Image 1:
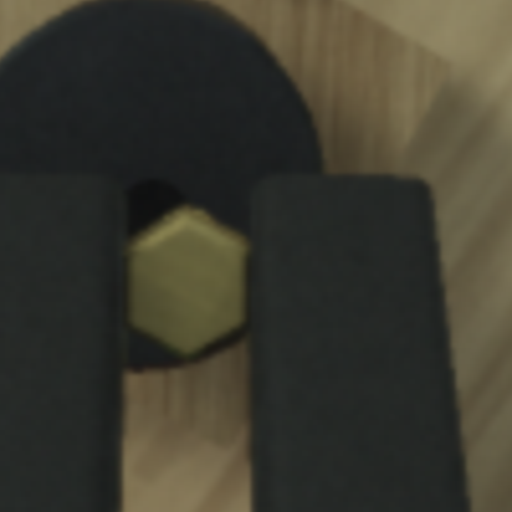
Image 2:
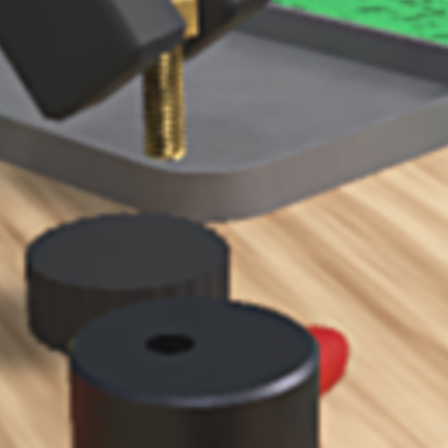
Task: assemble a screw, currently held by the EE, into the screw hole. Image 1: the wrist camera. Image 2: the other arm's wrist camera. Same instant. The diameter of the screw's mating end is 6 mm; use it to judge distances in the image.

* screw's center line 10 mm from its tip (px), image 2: (162, 84)
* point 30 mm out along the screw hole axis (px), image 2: (165, 150)
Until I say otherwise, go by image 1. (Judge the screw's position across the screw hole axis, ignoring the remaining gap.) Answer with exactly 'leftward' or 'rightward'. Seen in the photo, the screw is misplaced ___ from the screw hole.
rightward
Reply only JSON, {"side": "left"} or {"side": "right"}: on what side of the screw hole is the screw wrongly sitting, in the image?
{"side": "right"}
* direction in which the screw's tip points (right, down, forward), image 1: [-0.01, -0.03, 1.00]
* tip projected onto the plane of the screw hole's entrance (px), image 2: (168, 355)
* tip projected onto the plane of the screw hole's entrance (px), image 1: (187, 197)
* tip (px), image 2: (164, 153)
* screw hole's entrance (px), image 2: (169, 343)
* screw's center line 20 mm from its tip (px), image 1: (187, 282)
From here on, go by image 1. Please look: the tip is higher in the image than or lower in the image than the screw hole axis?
higher
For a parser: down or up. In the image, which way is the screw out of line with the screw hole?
up
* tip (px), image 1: (187, 243)
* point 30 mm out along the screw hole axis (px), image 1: (147, 265)
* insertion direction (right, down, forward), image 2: [0.06, 0.92, 0.38]
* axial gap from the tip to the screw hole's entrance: 30.9 mm
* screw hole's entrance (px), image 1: (153, 217)
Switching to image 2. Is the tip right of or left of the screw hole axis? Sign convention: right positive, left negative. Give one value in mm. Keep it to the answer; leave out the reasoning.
-0.2
